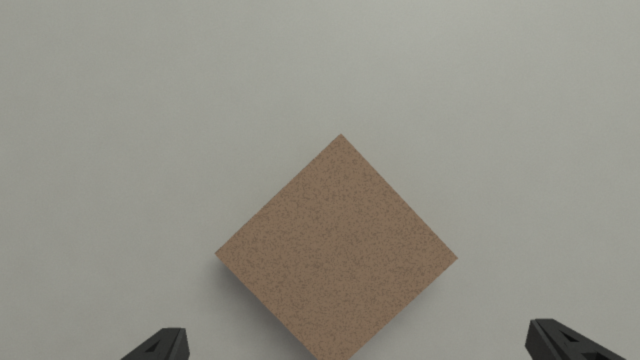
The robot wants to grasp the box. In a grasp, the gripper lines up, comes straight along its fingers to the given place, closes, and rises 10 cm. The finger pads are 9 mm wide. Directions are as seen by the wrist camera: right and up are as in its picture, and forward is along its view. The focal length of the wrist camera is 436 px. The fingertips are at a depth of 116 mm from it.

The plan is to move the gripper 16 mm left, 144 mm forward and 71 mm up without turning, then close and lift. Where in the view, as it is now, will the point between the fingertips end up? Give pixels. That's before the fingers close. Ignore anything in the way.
[310, 130]

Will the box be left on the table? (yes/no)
yes
